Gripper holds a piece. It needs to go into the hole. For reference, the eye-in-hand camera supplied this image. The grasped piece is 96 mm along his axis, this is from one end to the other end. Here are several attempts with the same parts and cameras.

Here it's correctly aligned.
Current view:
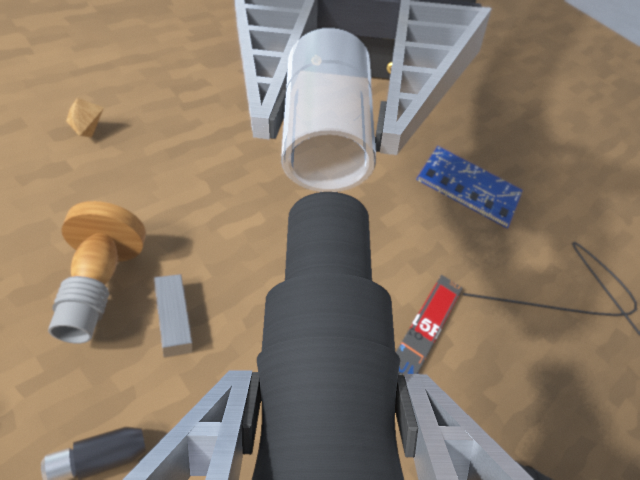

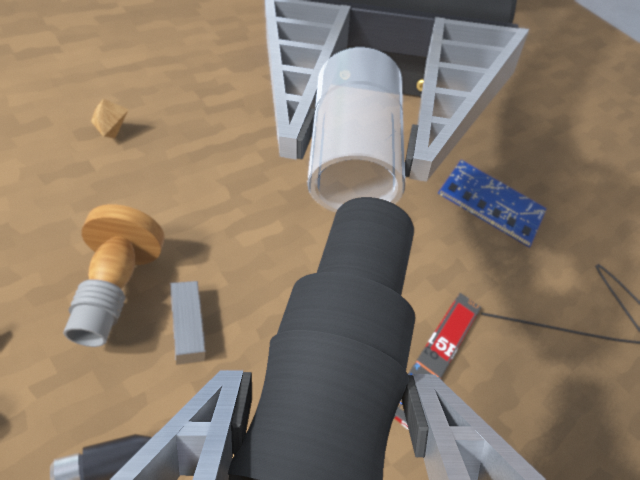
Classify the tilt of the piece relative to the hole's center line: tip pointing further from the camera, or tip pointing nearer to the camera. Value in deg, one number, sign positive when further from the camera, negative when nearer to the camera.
1.7
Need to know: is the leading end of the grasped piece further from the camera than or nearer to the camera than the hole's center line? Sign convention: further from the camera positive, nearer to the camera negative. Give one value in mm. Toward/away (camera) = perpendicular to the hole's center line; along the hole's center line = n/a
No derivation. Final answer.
0.7
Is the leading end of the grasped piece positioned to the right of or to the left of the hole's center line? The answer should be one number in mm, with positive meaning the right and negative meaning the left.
5.2
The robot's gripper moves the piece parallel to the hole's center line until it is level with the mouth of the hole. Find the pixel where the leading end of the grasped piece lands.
(375, 189)

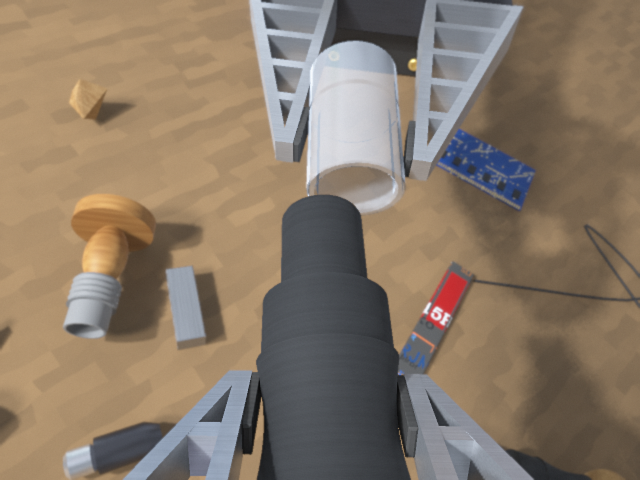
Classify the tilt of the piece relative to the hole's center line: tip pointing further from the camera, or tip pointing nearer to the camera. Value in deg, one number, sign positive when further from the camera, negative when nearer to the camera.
6.9
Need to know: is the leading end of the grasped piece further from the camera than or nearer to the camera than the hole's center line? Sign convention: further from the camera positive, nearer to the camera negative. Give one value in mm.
0.5
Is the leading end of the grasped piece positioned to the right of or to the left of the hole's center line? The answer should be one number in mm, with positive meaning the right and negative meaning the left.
-9.2
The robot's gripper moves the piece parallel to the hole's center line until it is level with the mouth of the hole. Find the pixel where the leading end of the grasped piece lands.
(321, 193)

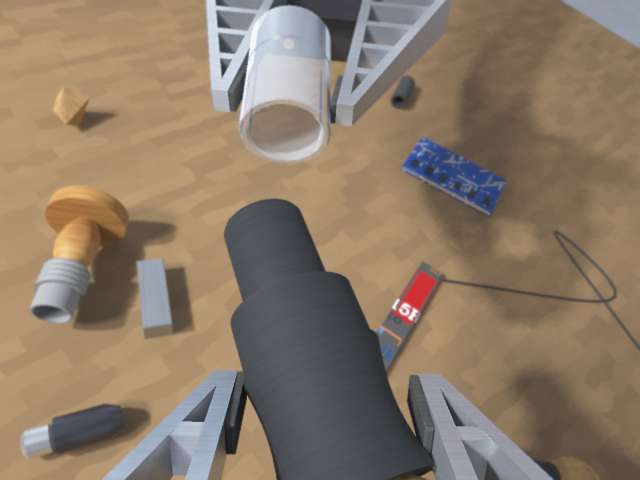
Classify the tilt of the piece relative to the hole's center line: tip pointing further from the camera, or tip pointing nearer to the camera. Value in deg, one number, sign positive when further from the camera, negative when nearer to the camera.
3.8
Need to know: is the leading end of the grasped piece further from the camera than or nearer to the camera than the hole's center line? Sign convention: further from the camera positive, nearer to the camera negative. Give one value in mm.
1.8
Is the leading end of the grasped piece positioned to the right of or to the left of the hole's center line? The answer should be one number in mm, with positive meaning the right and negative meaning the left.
-4.1
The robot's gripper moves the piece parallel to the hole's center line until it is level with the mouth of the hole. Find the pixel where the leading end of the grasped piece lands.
(270, 137)

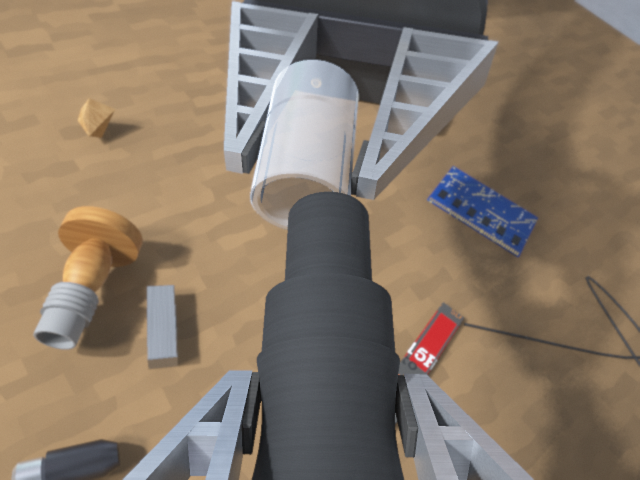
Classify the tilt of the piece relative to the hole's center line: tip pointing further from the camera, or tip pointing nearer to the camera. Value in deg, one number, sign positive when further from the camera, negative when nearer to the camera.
0.4
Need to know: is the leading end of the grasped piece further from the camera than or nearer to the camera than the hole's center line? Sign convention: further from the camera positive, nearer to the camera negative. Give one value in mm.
-1.2
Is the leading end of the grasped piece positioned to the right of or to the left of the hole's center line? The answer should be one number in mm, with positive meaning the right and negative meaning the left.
7.9
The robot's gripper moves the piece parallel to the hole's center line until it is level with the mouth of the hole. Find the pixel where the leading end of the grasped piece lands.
(329, 206)
